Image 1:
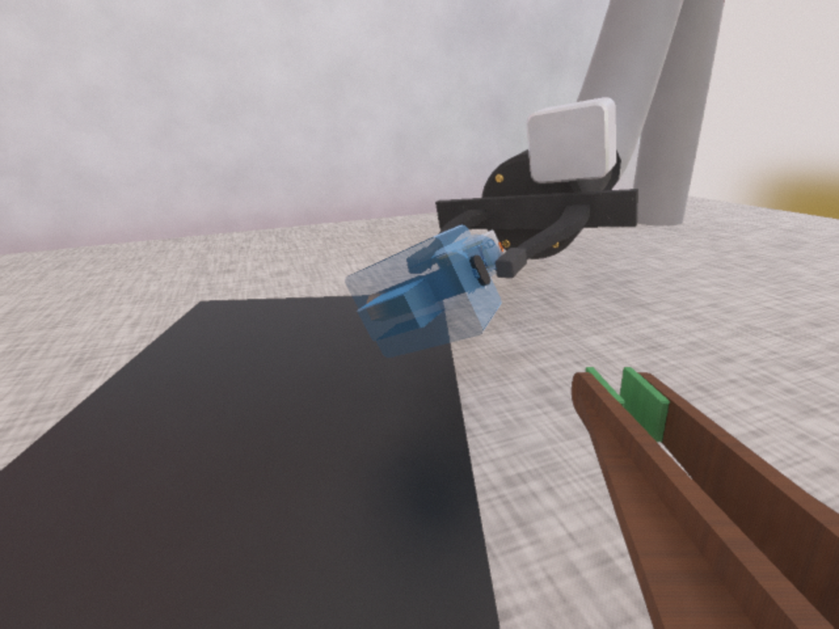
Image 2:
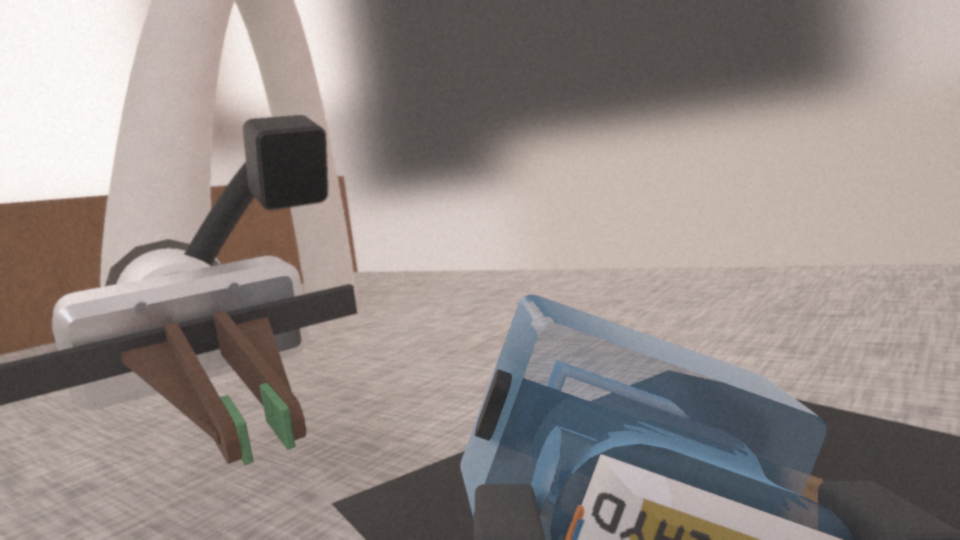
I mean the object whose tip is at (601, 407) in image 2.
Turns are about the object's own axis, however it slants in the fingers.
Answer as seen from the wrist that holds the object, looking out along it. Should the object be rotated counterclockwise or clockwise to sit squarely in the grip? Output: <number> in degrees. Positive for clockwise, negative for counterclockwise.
-20
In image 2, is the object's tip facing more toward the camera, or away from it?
Away
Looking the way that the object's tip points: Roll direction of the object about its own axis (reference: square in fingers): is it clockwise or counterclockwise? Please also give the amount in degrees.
20° clockwise
